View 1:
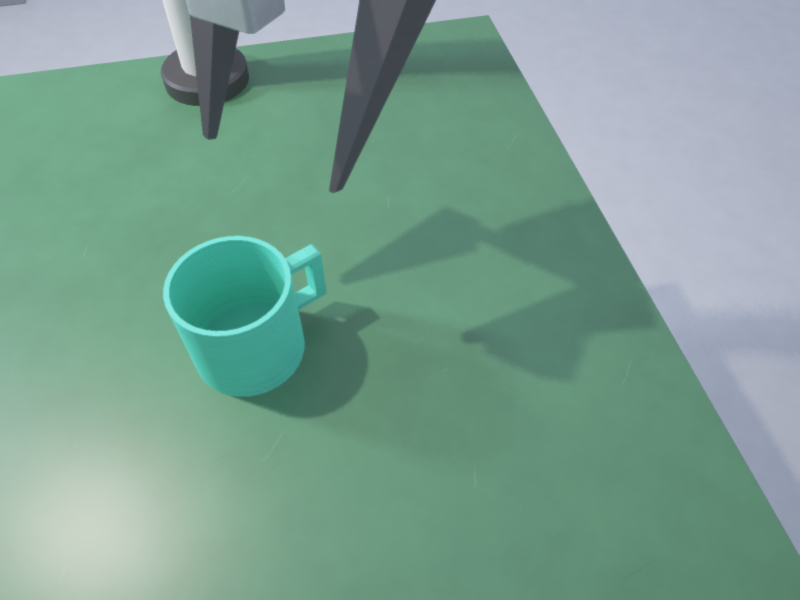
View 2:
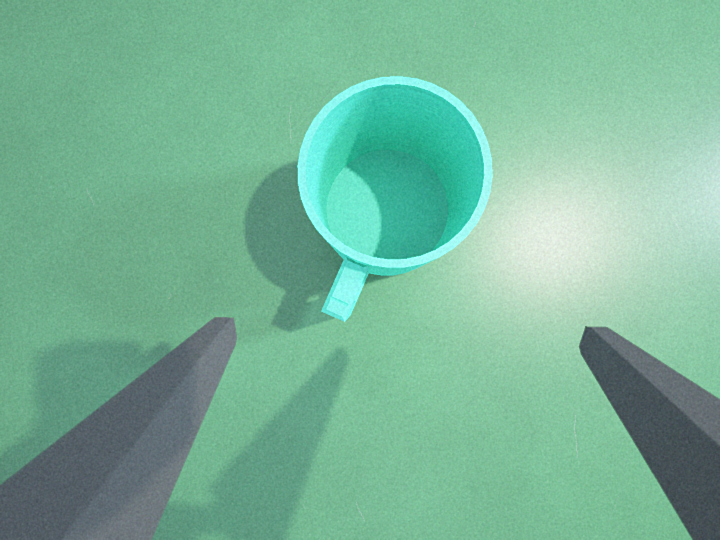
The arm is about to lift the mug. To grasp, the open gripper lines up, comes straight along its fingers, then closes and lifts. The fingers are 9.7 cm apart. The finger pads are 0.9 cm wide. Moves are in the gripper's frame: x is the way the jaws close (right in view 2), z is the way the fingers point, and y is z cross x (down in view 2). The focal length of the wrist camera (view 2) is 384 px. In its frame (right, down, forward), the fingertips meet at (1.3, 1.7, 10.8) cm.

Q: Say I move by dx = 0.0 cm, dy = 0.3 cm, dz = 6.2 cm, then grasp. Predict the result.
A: It slips out of the fingers as they lift.

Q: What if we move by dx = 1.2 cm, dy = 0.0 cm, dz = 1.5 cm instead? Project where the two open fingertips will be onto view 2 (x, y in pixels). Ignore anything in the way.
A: (289, 301) and (599, 308)

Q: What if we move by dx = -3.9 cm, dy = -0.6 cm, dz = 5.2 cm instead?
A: (179, 236) and (422, 241)

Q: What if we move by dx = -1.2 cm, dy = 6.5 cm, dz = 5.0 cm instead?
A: (263, 377) and (467, 383)

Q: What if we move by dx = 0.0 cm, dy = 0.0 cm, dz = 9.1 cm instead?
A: (295, 220) and (493, 223)

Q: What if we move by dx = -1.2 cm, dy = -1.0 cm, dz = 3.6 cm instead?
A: (230, 244) and (503, 249)

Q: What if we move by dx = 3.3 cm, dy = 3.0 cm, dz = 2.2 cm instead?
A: (354, 360) and (623, 367)
